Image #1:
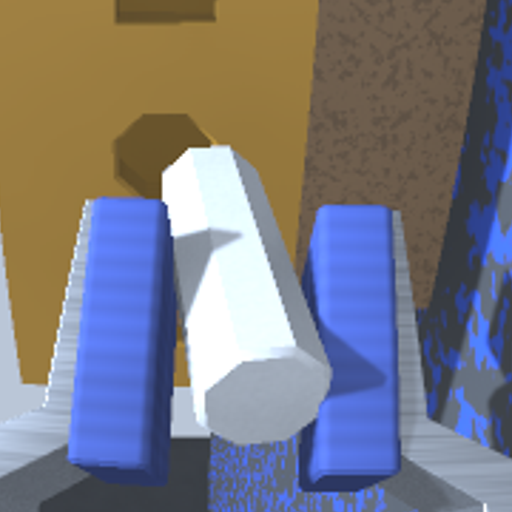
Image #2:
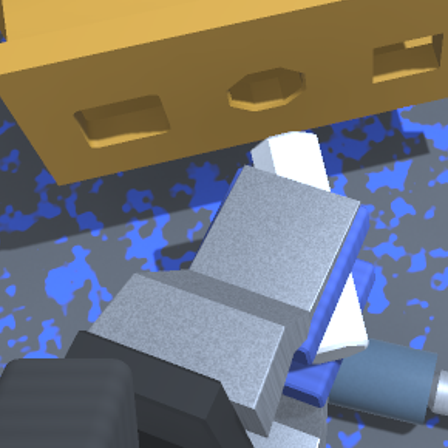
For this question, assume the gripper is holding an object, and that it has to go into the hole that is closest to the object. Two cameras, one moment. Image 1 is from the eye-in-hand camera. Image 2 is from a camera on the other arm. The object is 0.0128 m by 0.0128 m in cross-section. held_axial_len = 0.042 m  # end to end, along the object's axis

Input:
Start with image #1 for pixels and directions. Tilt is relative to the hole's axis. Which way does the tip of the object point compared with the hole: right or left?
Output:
Left

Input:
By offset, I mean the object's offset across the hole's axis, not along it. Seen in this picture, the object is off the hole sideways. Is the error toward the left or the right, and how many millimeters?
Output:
Toward the right, 6 mm

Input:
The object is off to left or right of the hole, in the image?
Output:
Right

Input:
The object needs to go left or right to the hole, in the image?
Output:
Left
